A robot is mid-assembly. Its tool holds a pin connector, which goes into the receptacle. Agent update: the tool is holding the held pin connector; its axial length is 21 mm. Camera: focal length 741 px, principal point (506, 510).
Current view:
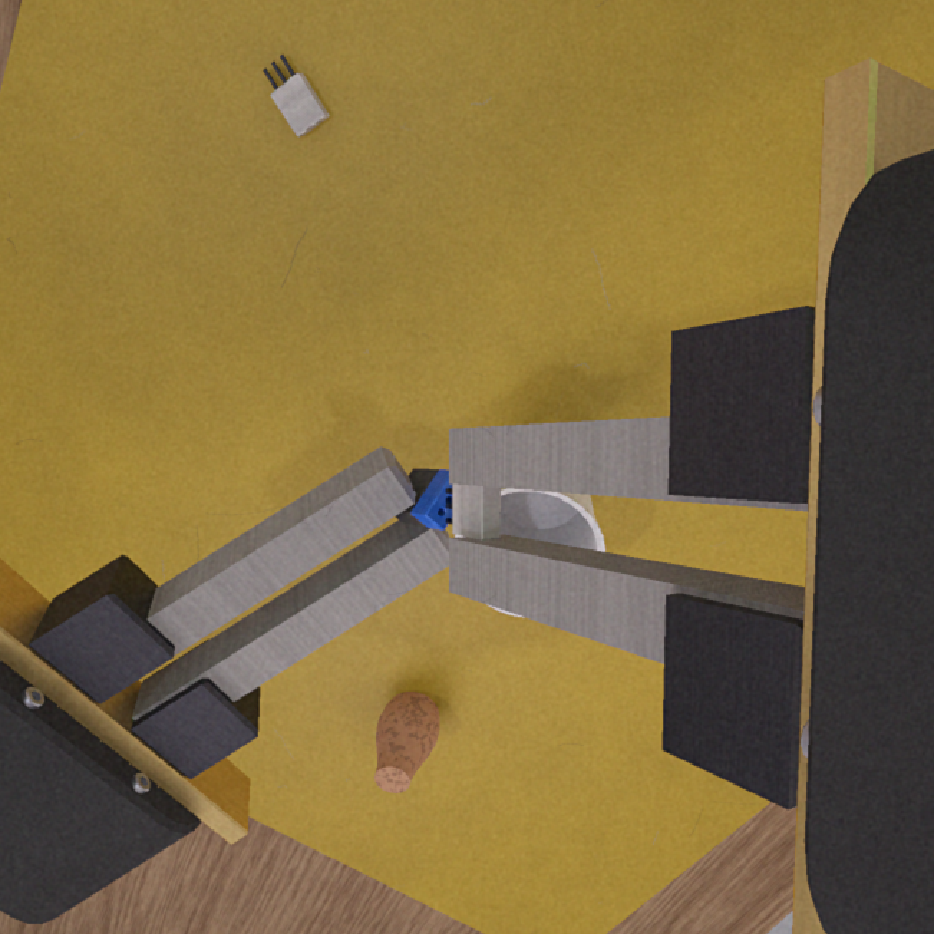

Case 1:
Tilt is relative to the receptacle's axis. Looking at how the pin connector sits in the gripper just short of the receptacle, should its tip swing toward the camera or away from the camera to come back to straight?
Its tip should swing 2° toward the camera.

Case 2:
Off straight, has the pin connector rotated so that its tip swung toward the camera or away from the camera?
Away from the camera

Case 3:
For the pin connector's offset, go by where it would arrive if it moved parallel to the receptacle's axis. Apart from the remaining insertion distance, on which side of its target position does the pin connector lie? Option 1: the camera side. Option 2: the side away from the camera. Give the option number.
1

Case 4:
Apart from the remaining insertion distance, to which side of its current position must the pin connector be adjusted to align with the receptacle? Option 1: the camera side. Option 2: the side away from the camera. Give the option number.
2

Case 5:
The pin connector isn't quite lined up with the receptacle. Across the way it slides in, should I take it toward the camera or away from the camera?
away

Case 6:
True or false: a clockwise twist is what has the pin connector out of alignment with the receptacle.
False

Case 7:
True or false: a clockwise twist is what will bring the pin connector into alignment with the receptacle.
True

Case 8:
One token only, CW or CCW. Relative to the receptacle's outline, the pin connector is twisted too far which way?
CCW

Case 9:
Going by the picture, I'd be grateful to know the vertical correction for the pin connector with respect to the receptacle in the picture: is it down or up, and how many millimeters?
Up, 1.3 mm

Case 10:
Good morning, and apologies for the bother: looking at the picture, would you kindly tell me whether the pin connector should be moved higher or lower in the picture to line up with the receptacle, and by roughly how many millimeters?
Higher, by 1.3 mm
